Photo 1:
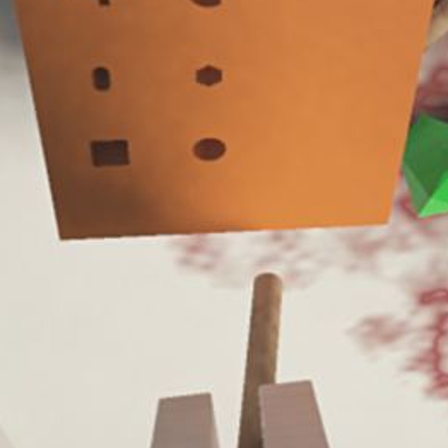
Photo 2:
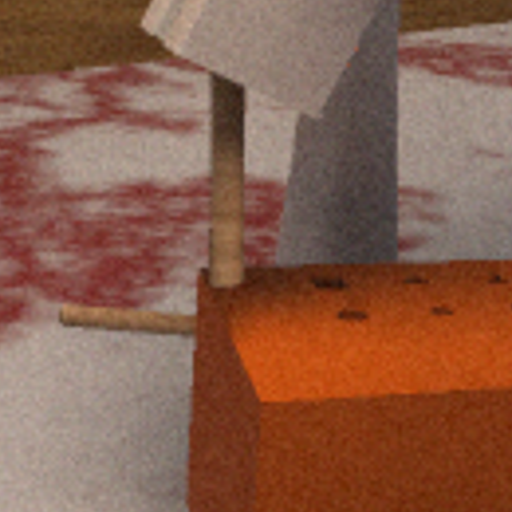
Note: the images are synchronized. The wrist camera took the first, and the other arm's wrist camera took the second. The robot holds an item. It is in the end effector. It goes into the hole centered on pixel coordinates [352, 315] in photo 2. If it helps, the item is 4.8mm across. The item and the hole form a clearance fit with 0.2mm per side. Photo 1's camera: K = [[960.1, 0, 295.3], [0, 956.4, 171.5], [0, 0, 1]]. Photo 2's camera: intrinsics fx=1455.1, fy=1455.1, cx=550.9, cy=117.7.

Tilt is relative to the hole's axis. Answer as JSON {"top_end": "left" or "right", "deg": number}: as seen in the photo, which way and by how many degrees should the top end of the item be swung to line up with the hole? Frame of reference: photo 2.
{"top_end": "right", "deg": 3}
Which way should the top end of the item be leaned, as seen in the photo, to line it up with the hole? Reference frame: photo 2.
Right
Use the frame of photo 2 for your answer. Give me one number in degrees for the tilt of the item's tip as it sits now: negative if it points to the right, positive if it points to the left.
-3°
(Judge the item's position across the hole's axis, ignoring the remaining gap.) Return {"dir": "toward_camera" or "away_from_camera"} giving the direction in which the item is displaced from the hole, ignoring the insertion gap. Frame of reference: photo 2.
{"dir": "toward_camera"}
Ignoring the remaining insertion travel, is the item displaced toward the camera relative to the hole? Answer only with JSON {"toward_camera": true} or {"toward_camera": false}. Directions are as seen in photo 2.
{"toward_camera": true}
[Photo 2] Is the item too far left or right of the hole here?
left
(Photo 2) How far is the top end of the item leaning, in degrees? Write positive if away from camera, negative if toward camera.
+9°
